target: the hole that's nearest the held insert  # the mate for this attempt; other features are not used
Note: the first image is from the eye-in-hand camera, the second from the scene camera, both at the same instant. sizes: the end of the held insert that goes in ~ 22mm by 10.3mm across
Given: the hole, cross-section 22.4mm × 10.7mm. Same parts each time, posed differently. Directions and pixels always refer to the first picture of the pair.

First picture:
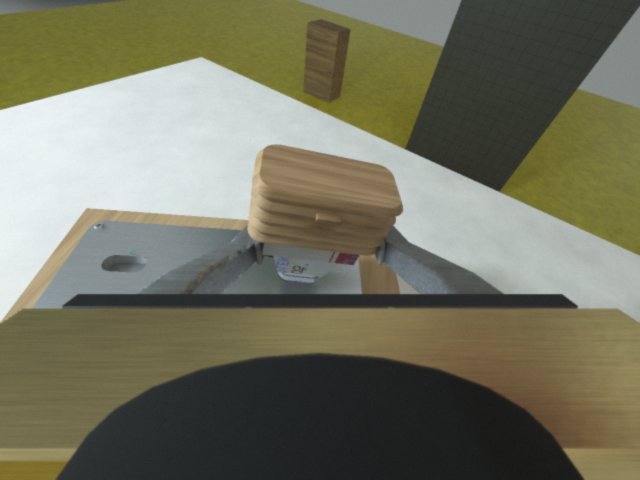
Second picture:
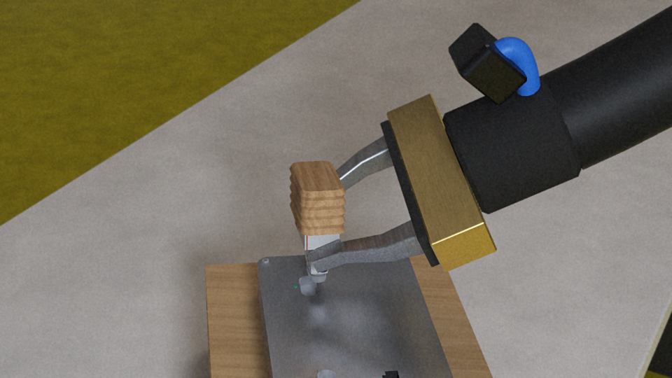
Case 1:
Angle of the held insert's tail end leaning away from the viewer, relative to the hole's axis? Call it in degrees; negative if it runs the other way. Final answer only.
0
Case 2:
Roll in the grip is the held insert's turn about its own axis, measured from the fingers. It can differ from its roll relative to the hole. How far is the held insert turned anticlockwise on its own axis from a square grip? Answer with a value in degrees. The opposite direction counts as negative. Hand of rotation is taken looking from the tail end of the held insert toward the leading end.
+2
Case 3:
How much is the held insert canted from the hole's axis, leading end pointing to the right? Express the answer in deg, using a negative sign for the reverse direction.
-8
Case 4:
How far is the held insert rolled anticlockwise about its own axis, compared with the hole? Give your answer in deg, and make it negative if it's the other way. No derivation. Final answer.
+2
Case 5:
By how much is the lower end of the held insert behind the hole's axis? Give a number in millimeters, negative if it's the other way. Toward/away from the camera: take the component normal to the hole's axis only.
-4.8
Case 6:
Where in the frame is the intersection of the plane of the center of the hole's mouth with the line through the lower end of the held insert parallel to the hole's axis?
(297, 281)

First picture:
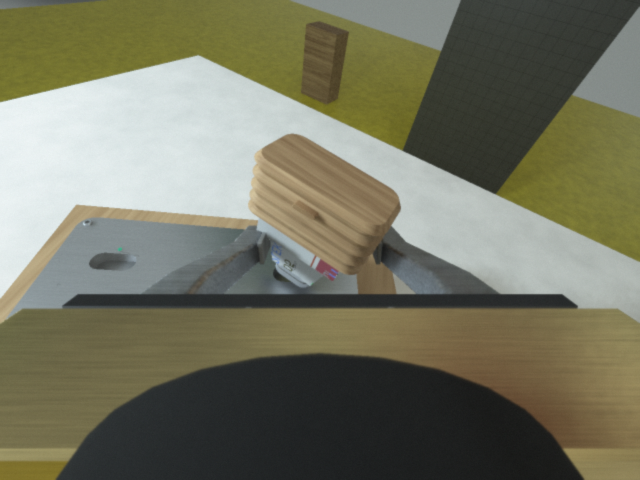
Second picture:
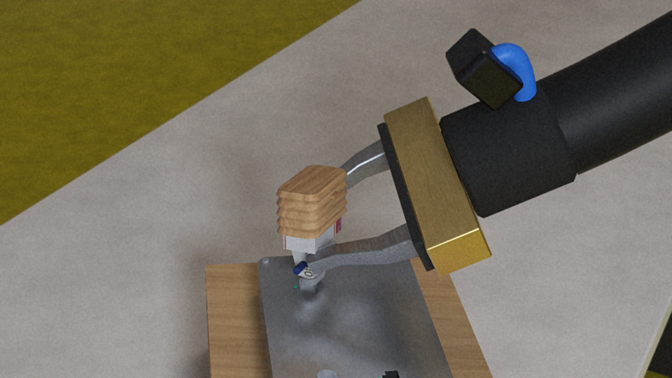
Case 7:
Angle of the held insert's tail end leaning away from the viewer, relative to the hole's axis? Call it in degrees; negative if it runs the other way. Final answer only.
0
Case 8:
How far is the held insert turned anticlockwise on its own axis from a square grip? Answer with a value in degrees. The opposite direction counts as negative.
-31
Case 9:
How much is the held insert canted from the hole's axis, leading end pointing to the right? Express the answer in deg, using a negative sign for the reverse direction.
-9
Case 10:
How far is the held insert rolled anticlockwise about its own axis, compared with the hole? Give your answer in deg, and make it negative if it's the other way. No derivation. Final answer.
-31
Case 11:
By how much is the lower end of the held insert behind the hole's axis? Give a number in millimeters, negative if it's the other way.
-3.0
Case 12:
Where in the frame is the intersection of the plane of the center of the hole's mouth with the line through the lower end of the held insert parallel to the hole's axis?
(293, 278)

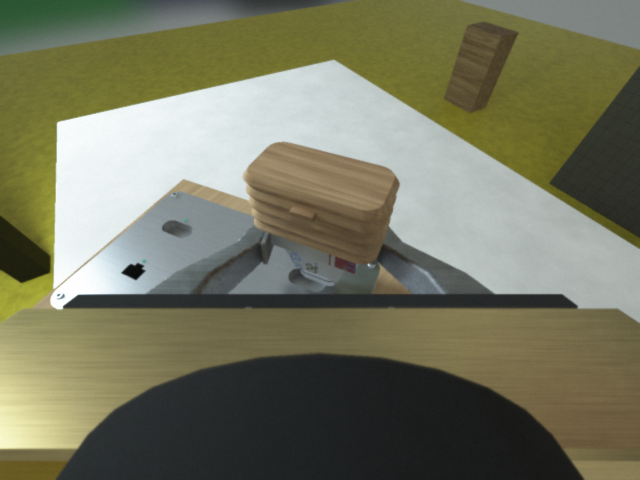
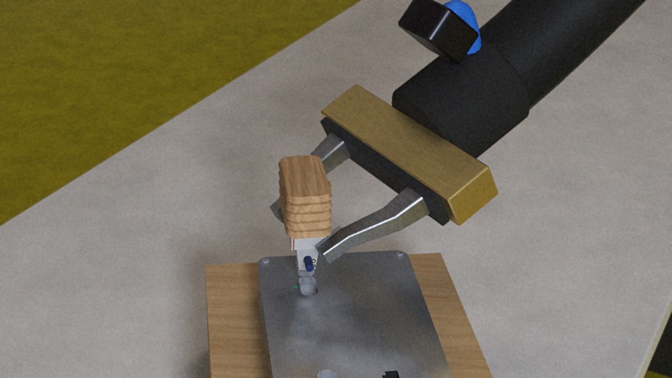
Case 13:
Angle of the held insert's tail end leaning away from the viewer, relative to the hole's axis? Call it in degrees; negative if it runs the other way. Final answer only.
+1
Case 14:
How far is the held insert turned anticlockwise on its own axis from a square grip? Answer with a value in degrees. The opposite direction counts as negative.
-24
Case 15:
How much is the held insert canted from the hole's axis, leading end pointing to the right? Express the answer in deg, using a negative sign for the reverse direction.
0
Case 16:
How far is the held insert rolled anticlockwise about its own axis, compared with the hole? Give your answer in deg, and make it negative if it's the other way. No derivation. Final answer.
0
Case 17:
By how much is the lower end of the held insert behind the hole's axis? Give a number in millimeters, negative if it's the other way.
-2.3
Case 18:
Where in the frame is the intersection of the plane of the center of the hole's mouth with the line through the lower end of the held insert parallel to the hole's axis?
(320, 282)
